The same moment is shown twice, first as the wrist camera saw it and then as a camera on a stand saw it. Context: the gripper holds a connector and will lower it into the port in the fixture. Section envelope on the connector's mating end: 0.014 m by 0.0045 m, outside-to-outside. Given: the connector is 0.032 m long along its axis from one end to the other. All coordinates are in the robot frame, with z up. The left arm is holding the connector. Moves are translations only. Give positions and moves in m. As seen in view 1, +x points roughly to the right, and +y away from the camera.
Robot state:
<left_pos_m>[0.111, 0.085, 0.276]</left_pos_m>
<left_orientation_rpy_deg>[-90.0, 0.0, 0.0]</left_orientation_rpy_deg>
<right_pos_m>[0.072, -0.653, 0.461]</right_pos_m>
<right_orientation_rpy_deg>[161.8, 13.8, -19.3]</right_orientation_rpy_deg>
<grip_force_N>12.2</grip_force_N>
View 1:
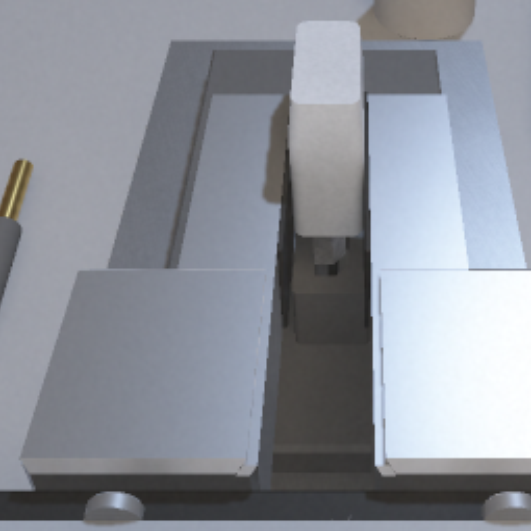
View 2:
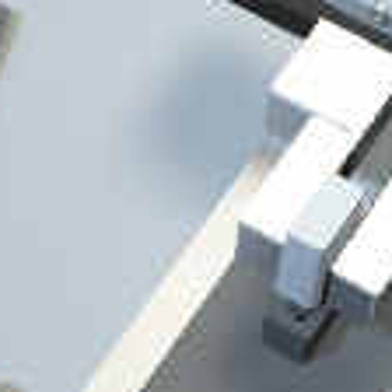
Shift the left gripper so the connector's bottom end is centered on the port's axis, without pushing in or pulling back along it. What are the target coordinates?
[0.111, 0.085, 0.276]
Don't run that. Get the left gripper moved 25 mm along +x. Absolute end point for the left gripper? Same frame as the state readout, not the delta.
[0.136, 0.085, 0.276]
